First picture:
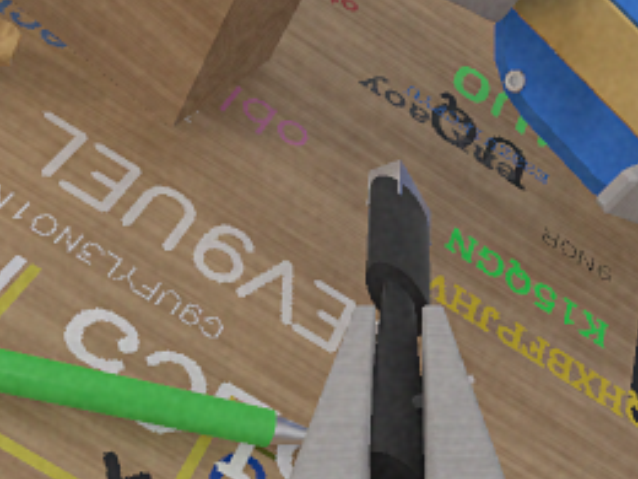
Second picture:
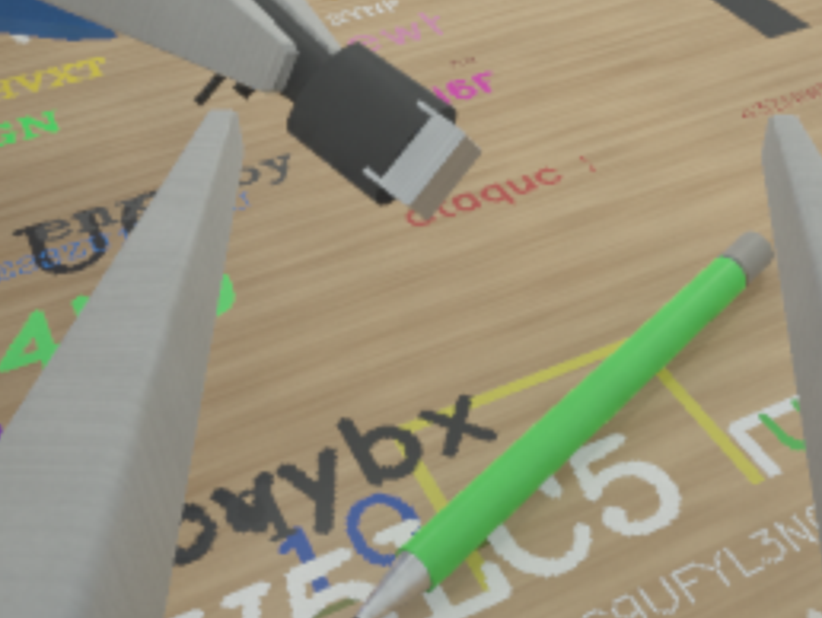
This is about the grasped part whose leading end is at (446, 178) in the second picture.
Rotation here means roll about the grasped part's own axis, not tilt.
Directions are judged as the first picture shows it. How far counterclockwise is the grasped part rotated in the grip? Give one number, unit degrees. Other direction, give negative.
+25
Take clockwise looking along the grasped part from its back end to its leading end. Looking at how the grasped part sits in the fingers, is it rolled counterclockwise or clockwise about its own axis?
Counterclockwise
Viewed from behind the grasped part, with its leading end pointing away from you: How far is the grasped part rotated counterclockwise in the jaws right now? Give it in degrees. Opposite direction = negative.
+25
